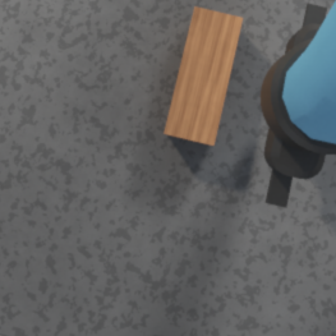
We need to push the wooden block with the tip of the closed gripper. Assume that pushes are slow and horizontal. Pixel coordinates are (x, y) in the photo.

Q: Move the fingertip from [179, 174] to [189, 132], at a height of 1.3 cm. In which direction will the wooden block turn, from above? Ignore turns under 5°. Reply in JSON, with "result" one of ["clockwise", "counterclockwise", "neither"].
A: {"result": "neither"}
